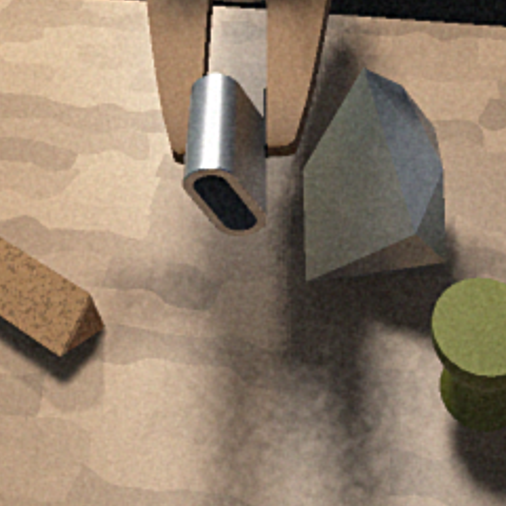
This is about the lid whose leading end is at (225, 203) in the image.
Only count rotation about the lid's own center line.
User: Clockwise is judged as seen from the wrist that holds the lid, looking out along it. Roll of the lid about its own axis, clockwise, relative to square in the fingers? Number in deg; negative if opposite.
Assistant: 19
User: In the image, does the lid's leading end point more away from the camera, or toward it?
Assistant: Toward
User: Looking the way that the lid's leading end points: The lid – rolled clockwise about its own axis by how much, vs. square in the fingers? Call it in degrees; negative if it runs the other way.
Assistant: 19
